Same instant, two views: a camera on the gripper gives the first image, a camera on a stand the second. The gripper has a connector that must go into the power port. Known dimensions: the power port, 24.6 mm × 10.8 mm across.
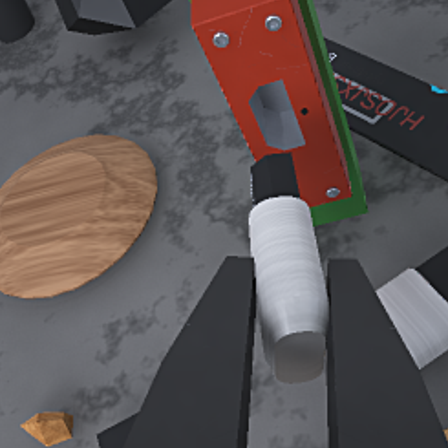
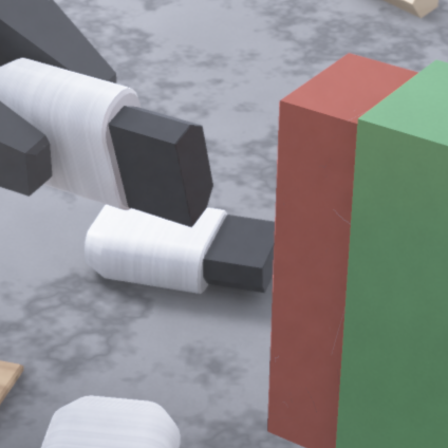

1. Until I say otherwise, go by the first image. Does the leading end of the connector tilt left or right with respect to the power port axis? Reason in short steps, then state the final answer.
Leading end at (271, 188)
30 mm back along its center line: (287, 284)
If it were straight, that would be at (280, 286)
The difference has a component of 7.3 px right
At about 4.37 px/mm, that's 7.3 / 4.37 = 1.7 mm
Its rear end leans asin(1.7 / 30) = 3° that way, so its leading end points left
Final answer: left

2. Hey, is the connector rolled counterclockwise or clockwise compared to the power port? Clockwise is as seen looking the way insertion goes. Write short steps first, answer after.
Across its leading end, its midline runs from (251, 190) to (290, 186)
Matched to the power port, that would run from (252, 194) to (290, 182)
So it's rolled about 17° clockwise
Final answer: clockwise

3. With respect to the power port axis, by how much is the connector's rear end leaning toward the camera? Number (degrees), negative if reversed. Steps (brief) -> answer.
Leading end at (271, 188)
30 mm back along its center line: (287, 284)
If it were straight, that would be at (280, 286)
The difference has a component of 1.2 px toward the camera
At about 2.45 px/mm, that's 1.2 / 2.45 = 0.5 mm
Its rear end leans asin(0.5 / 30) = 1° that way, so its leading end points away from the camera
Final answer: +1

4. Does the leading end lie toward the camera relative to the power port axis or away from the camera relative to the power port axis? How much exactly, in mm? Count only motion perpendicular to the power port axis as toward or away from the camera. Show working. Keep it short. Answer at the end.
The first image: leading end at (271, 188), power port at (276, 119)
The second image: leading end at (196, 171), power port at (309, 233)
Let g be the gap along the axis, d the offset away from the first image's camera, and s the offset to the right in the first image
s ≈ -3.2 mm
In the first image it looks 16.7 mm out along the axis: 0.67 g + 0.74 d + 0.01 s = 16.7
In the second image it looks 25.9 mm out along the axis: 0.91 g - 0.31 d + 0.28 s = 25.9
Solving: g = 28.4 mm, d = -3.1 mm
Final answer: toward, 3.1 mm
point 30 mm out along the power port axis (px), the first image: (284, 200)
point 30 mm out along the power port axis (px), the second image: (184, 190)
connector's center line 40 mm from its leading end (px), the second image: (38, 123)
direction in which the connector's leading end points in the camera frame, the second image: [0.85, 0.28, -0.44]
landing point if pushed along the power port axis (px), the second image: (316, 212)
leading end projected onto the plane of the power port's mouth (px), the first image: (264, 111)

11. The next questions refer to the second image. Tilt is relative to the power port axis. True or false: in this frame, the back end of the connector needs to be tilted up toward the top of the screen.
True
